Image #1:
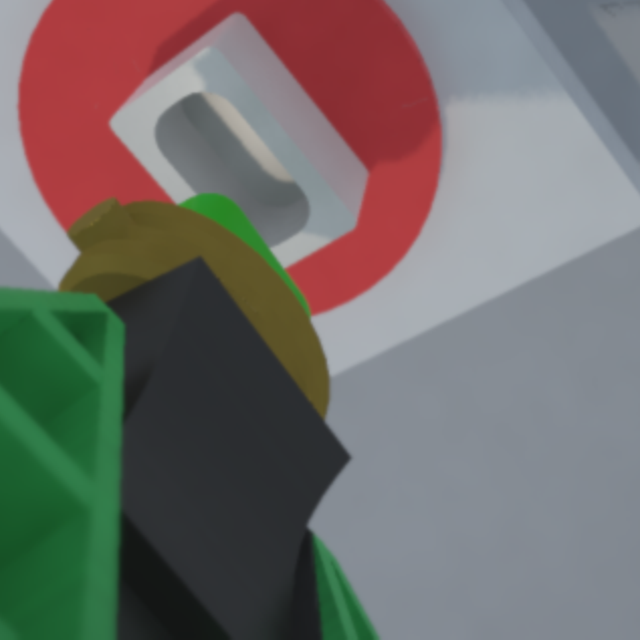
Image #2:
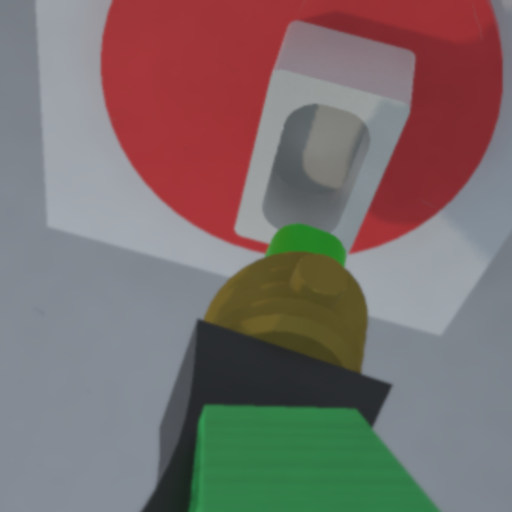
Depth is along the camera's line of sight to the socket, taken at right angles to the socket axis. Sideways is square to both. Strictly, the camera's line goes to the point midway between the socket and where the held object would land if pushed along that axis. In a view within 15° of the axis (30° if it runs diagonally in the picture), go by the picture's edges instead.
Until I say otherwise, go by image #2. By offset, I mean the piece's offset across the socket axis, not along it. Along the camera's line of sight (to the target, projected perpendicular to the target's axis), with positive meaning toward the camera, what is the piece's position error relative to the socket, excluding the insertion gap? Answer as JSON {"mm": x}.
{"mm": -6.3}
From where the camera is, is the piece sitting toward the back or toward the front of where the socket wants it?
back
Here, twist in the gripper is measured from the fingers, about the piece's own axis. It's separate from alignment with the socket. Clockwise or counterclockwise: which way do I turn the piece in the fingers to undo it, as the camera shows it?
counterclockwise
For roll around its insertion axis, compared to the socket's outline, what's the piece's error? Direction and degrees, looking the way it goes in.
Clockwise 5°
